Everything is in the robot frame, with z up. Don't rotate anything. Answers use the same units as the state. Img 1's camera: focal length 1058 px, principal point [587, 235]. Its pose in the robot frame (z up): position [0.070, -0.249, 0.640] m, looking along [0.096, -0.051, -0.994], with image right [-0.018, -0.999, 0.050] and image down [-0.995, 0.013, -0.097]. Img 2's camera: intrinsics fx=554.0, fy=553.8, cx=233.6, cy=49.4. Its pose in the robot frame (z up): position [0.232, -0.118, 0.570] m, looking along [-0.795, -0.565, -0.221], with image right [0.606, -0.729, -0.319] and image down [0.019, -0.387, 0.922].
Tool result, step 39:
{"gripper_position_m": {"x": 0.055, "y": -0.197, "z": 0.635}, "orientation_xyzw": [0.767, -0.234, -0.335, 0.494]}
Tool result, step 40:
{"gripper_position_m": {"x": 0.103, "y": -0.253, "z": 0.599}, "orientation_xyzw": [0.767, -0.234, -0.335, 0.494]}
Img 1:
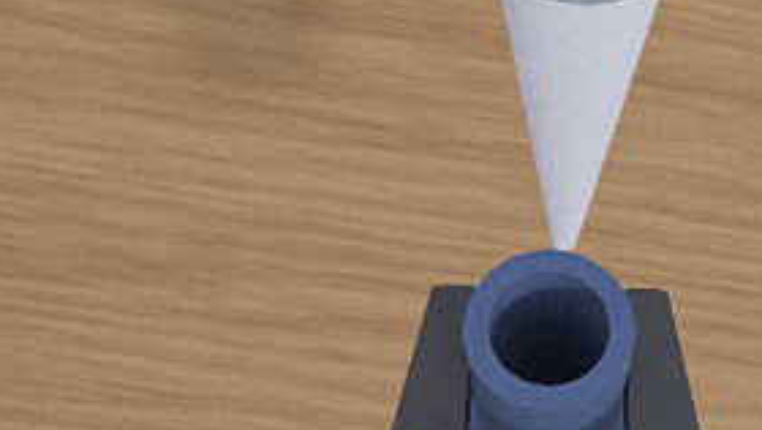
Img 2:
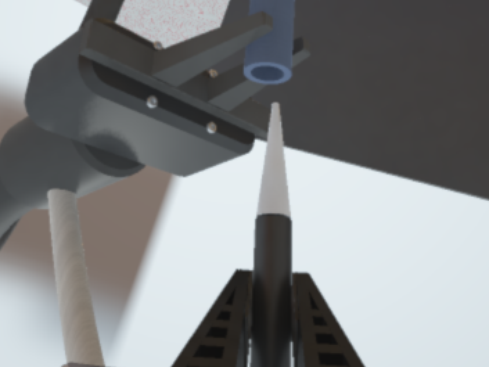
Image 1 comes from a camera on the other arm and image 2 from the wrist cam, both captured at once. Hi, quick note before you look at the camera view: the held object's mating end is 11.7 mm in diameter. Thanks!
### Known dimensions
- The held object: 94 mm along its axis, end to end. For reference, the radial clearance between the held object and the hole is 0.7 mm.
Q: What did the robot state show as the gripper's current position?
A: {"x": 0.103, "y": -0.253, "z": 0.599}
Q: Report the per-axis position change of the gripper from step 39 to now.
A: {"x": 0.048, "y": -0.056, "z": -0.036}
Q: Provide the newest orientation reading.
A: [0.767, -0.234, -0.335, 0.494]
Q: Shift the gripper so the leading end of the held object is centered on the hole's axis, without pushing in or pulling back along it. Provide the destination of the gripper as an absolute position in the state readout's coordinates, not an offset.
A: {"x": 0.099, "y": -0.252, "z": 0.600}
